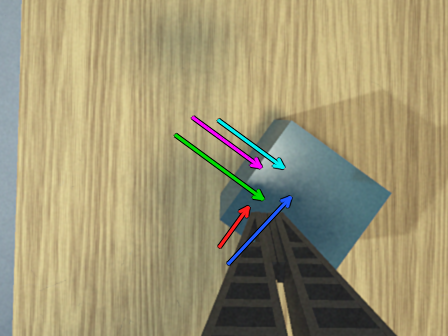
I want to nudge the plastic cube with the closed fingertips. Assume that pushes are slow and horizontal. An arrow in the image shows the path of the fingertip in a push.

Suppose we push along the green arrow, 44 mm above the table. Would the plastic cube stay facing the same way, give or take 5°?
No.
